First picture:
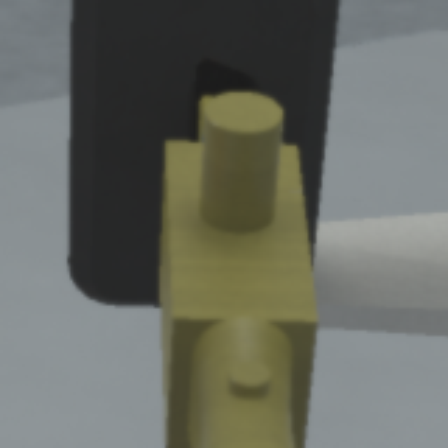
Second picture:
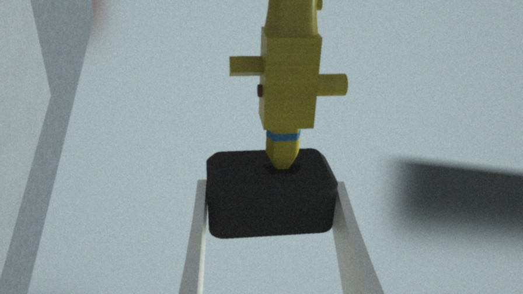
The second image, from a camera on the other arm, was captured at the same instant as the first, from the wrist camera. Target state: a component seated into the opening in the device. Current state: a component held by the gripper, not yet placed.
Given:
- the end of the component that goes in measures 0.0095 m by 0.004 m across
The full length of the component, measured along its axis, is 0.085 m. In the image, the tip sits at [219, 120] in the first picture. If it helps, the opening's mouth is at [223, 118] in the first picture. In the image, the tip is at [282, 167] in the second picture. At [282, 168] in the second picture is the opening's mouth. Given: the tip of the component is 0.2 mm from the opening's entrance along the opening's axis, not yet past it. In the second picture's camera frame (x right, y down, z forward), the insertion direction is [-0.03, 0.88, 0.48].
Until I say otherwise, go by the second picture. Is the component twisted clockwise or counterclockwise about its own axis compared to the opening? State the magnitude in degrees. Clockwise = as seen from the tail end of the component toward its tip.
0°
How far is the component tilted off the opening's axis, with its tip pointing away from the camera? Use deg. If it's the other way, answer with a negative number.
1
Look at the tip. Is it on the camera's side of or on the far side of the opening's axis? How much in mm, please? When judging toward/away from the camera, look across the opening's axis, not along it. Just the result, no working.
0.3 mm to the far side
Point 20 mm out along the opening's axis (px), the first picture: [231, 248]
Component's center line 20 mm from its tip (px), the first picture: [229, 251]
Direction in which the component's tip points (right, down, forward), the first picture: [-0.04, -0.67, 0.74]
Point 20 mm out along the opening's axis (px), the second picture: [286, 103]
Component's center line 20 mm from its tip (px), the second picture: [286, 102]
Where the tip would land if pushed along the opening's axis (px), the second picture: [282, 167]
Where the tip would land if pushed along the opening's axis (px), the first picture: [219, 119]
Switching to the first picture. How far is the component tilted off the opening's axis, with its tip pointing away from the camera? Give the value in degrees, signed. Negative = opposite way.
0
